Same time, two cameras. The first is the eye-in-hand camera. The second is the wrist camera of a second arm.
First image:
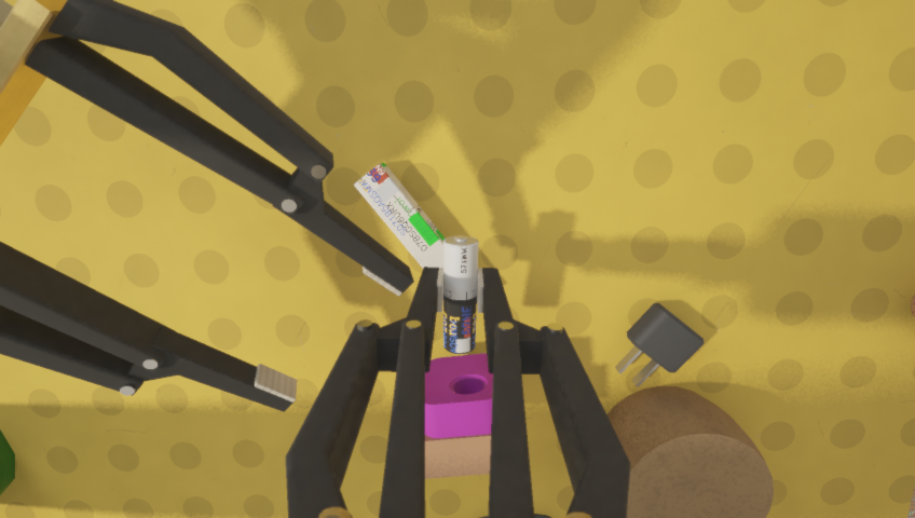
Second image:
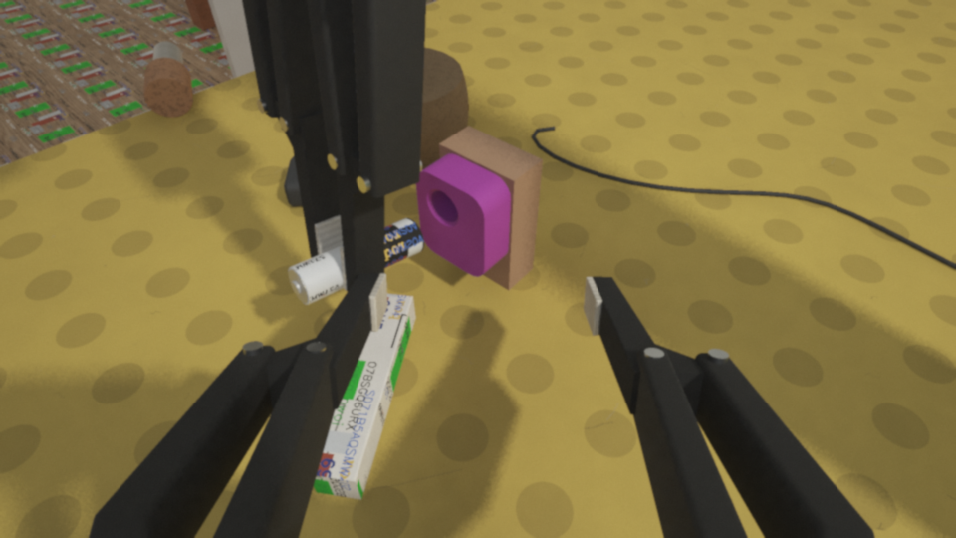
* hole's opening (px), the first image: (468, 383)
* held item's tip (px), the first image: (459, 345)
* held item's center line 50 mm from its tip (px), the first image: (461, 240)
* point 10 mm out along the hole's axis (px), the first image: (465, 364)
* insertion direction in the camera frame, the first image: [0.11, 0.97, 0.23]
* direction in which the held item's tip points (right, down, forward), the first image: [-0.01, 0.93, 0.36]
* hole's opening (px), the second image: (442, 208)
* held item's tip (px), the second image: (413, 234)
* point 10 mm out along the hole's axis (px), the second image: (425, 220)
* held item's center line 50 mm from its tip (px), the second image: (297, 286)
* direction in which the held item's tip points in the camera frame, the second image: [0.73, -0.38, 0.56]
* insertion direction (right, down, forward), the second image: [0.64, -0.54, 0.54]
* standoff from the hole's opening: 18.8 mm
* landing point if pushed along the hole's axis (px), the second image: (446, 211)
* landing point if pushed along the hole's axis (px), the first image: (464, 383)

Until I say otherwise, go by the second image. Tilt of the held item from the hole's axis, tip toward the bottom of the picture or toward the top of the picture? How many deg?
down, 10°

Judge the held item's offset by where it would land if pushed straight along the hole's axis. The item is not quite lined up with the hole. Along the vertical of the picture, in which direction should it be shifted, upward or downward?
Upward

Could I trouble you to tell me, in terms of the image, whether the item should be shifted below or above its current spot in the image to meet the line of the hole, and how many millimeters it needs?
Above, 1.9 mm

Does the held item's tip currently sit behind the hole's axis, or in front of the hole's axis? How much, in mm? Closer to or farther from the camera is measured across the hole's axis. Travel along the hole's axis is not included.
in front, 0.8 mm

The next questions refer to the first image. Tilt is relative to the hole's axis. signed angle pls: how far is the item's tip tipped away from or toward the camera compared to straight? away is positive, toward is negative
+8°

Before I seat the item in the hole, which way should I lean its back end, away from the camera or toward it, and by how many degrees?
Away from the camera, by 8 degrees.

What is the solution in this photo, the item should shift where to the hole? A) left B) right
B

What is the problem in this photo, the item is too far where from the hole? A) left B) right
A
